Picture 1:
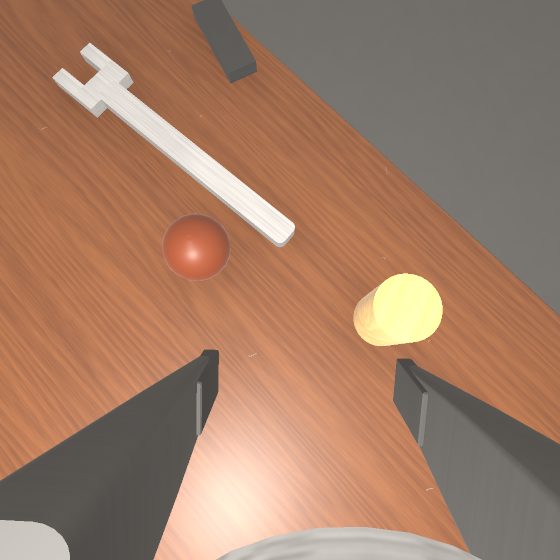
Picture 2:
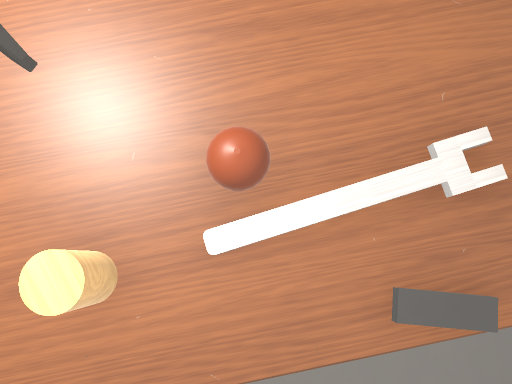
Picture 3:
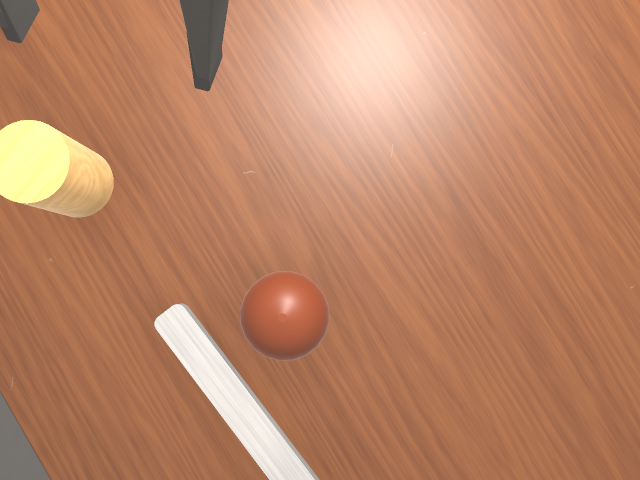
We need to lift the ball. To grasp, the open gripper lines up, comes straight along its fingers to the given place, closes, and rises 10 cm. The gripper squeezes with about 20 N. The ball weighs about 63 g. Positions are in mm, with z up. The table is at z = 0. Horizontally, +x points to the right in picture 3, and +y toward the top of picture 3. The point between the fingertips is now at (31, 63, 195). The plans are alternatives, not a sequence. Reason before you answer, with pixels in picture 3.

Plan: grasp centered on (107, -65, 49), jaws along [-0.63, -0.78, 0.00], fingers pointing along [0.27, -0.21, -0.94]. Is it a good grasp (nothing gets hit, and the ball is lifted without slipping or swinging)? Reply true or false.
Open fingertips: (269, 378) and (342, 286)
Their height above the table: 49 mm
Way in: clear.
The fingers overlap it by 12 mm from their tips.
They meet a corner or a slope.
That's too steep for friction to hold.
Answer: false

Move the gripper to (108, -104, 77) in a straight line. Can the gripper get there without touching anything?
Path of the gripper's tip: (116, 48) to (306, 405)
Height above the table: 195 mm to 77 mm
Nothing is in the way.
Answer: Yes

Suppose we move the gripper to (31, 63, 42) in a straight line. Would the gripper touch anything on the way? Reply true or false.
Path of the gripper's tip: (116, 48) to (189, 133)
Height above the table: 195 mm to 42 mm
Nothing is in the way.
Answer: false

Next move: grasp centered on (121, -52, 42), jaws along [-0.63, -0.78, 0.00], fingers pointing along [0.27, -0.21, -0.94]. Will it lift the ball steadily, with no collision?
Open fingertips: (292, 356) and (363, 267)
Their height above the table: 42 mm
Way in: a finger hits the ball at (274, 345).
Answer: No

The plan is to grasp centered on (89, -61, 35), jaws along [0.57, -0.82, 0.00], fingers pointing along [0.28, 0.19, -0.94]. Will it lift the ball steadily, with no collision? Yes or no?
Open fingertips: (247, 278) and (310, 371)
Their height above the table: 35 mm
Way in: clear.
The fingers overlap it by 22 mm from their tips.
Width at the pads: 55 mm
Once gripped, the pads press on it about 10° from head-on.
Weight: about 63 g
Center of mass: (284, 315)
The pads can hold that.
Answer: Yes
